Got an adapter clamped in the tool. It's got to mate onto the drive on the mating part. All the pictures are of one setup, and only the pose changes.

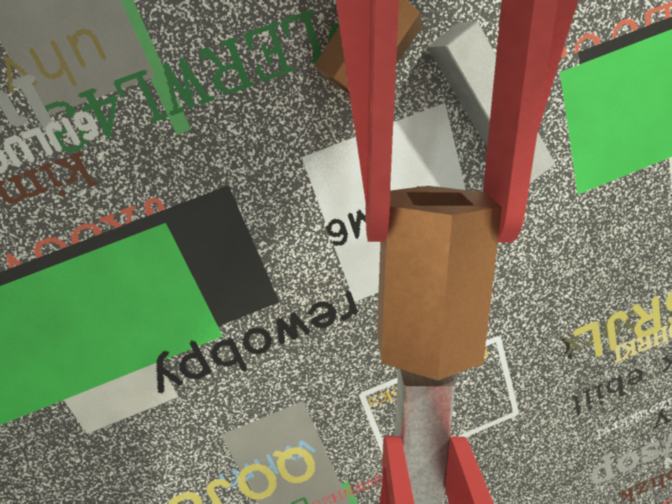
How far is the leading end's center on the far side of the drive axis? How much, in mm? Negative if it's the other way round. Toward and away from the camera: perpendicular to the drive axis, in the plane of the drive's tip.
0.0
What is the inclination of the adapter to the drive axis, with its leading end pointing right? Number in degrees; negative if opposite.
0.0
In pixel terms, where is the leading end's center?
(427, 349)
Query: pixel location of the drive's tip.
(425, 371)

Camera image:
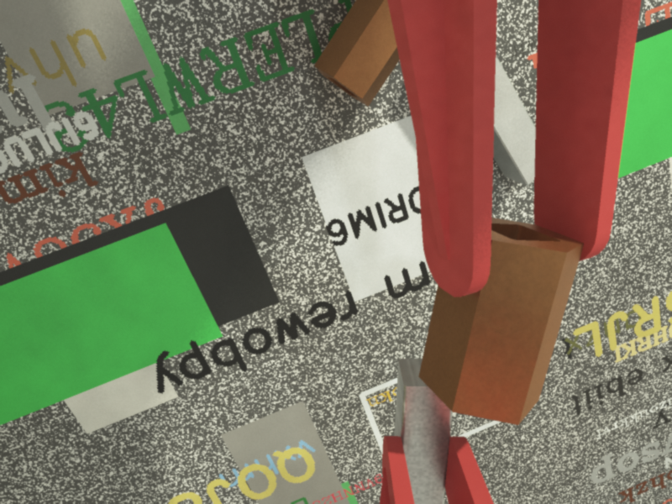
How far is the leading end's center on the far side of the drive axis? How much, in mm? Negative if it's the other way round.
-7.2
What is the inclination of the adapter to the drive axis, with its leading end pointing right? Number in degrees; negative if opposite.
-6.6
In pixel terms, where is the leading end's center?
(477, 389)
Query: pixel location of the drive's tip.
(425, 371)

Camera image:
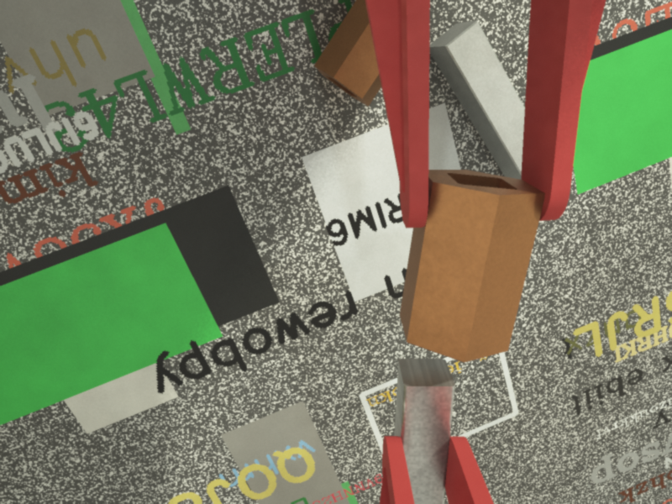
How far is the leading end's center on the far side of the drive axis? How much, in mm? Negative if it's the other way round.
+2.2
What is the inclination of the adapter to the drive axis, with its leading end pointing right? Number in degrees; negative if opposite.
-5.1
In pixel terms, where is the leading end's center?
(451, 333)
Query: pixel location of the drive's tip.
(425, 371)

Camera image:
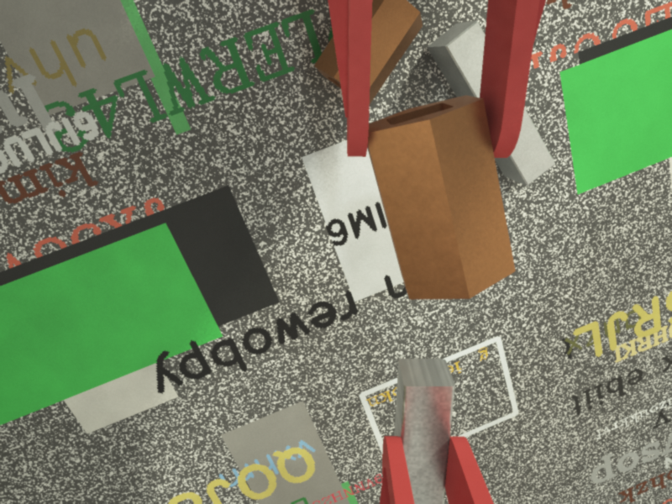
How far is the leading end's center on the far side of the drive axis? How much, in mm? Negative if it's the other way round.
+1.2
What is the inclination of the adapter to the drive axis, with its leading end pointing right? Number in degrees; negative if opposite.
+16.2
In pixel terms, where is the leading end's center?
(455, 274)
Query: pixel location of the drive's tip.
(425, 371)
